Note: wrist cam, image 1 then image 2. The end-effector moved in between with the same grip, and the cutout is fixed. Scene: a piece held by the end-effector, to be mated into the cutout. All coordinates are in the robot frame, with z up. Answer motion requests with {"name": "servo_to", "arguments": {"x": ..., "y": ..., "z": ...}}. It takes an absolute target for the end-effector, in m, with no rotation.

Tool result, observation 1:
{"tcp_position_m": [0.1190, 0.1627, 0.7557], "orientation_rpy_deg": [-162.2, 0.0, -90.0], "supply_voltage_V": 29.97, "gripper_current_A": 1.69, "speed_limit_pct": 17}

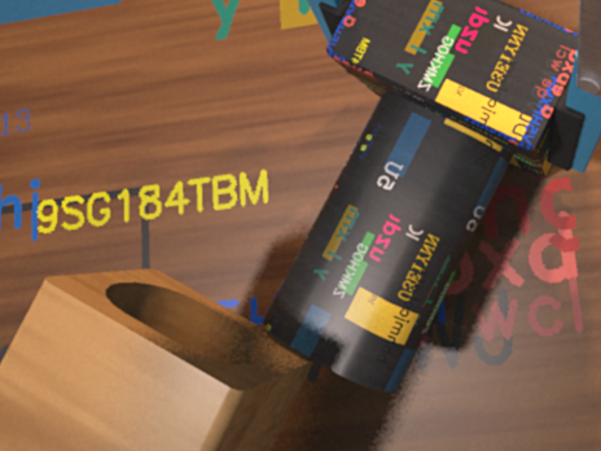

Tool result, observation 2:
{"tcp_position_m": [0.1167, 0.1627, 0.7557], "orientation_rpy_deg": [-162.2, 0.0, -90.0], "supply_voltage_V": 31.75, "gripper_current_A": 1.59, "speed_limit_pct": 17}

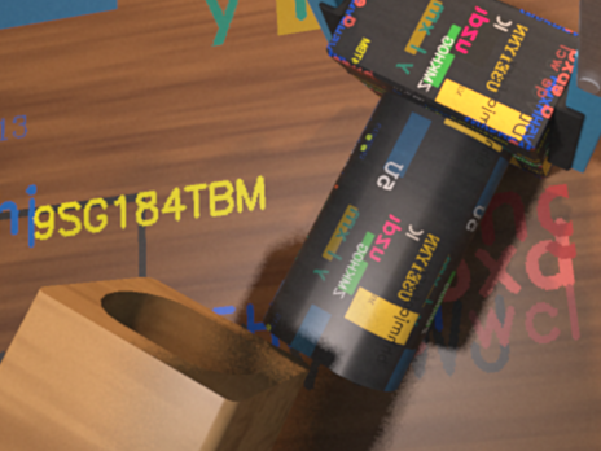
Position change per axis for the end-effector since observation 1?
[-0.0023, 0.0000, 0.0000]

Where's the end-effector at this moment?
[0.1167, 0.1627, 0.7557]

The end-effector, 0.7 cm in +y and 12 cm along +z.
{"name": "servo_to", "arguments": {"x": 0.1167, "y": 0.1697, "z": 0.8757}}
